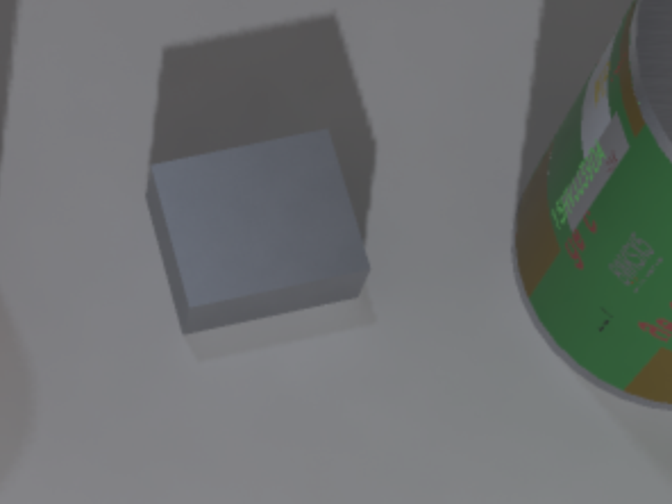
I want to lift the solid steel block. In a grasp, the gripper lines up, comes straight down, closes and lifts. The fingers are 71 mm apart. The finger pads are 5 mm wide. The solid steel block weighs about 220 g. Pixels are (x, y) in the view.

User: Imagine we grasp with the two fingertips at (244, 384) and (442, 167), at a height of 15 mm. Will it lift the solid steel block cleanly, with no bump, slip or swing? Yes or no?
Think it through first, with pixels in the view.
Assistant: Way in: clear.
The fingers overlap it by 4 mm from their tips.
They meet a corner or a slope.
That's too steep for friction to hold.
Answer: No
